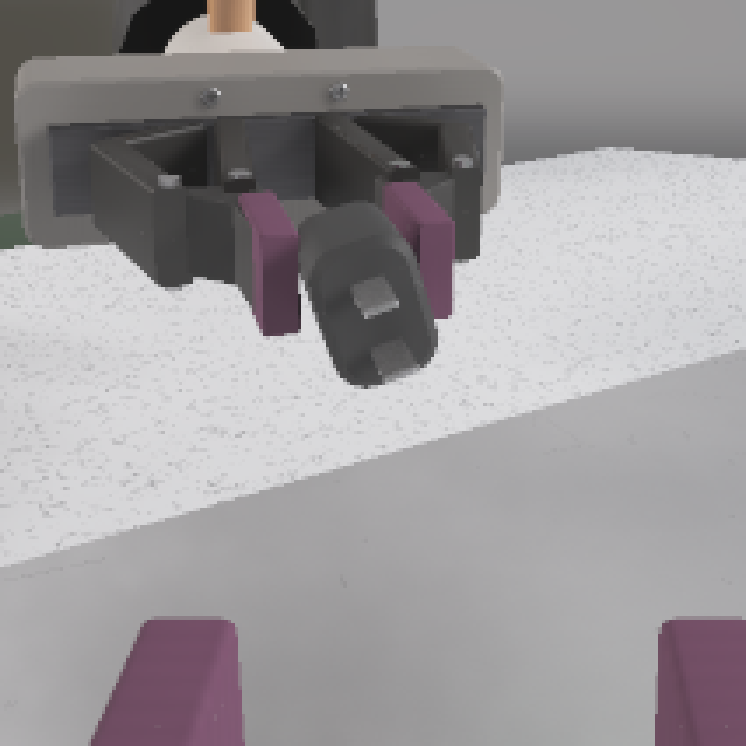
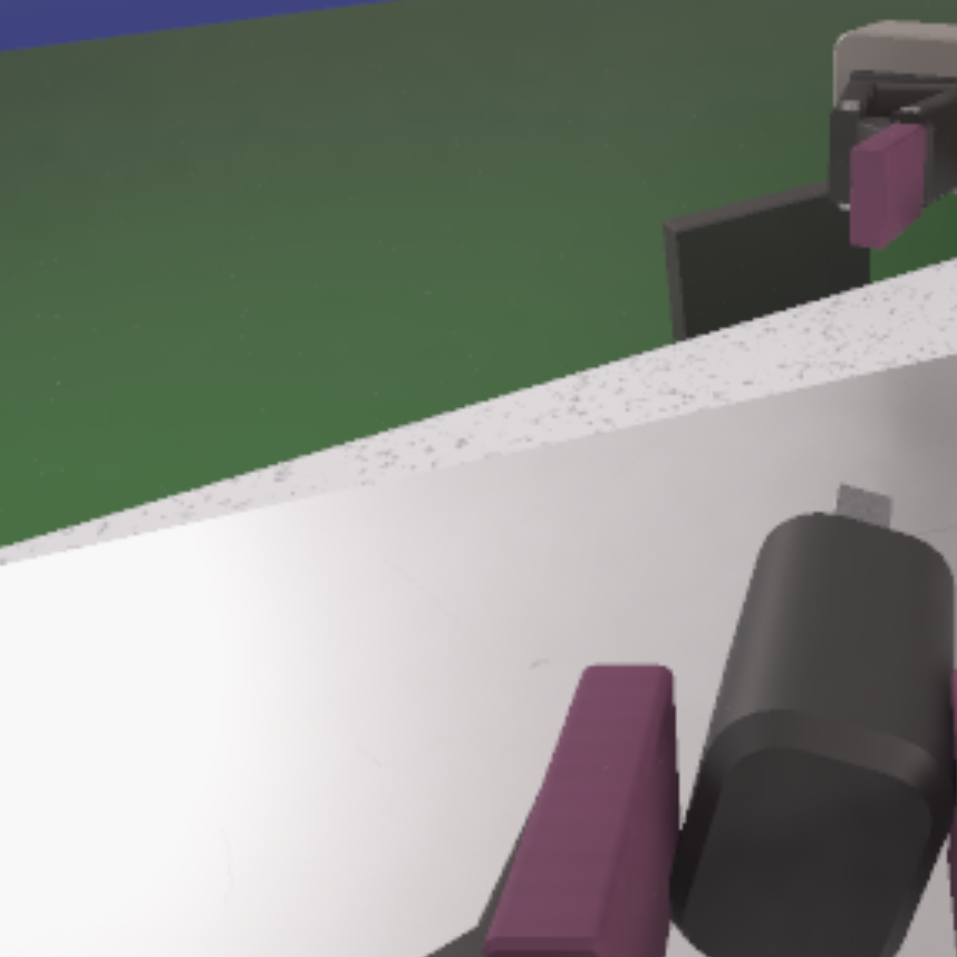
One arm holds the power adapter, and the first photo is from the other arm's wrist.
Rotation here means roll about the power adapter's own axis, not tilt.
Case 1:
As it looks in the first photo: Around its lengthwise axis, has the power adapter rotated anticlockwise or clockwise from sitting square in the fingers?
anticlockwise
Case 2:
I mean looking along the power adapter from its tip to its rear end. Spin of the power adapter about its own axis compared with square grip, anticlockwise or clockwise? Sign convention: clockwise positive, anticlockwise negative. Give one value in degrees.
-16
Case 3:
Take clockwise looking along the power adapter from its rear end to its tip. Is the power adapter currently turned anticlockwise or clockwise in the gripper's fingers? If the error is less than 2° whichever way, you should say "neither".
clockwise
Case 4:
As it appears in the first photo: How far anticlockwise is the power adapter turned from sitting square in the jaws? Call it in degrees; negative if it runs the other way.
16
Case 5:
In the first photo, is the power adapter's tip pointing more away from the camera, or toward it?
toward
